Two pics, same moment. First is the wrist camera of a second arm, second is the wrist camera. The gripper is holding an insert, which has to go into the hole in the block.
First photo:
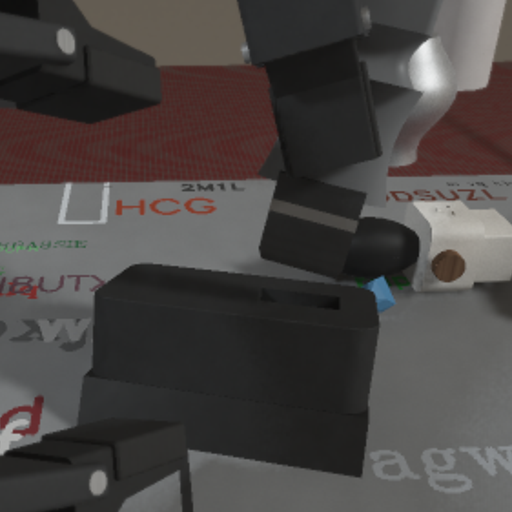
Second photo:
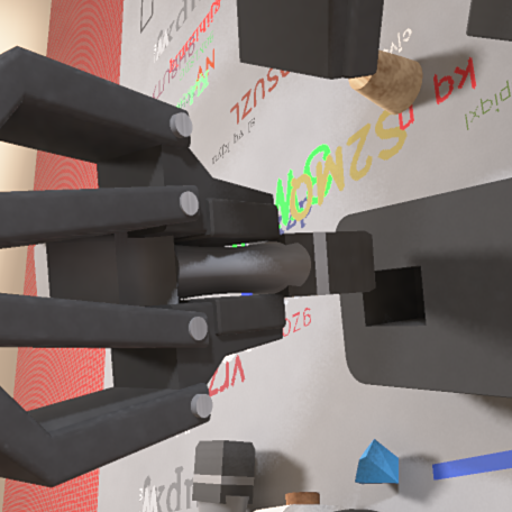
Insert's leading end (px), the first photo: (299, 262)
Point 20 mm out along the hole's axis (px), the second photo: (331, 305)
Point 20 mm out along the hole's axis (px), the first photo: (306, 230)
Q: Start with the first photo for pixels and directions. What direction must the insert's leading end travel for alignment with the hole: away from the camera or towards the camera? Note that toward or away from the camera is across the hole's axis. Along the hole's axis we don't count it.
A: Away
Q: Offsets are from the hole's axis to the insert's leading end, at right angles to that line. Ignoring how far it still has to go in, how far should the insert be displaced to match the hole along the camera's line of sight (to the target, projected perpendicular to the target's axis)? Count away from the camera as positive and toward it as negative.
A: +10 mm
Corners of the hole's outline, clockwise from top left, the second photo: (360, 272), (420, 265), (426, 325), (365, 326)
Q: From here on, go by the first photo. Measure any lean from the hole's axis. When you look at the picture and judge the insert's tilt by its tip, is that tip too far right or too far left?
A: The tip is too far left.
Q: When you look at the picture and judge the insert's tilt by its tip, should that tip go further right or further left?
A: The tip should go further right.
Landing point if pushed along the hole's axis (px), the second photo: (389, 261)
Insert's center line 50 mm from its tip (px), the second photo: (158, 274)
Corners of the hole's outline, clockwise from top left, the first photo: (261, 287), (340, 296), (339, 310), (255, 300)
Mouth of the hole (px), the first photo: (298, 298)
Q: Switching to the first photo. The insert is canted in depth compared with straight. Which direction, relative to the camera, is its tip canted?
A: Away from the camera
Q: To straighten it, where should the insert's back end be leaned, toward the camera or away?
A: It should be leaned away from the camera.
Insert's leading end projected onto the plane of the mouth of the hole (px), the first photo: (294, 306)
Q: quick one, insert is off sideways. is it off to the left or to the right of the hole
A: to the left
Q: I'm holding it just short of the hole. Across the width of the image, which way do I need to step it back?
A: To the right.
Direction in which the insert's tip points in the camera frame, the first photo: [-0.22, 0.91, 0.36]
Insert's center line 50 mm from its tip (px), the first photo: (354, 75)
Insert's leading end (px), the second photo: (353, 264)
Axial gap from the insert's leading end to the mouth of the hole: 13 mm
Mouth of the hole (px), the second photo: (391, 297)
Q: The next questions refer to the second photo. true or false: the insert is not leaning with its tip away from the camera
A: true
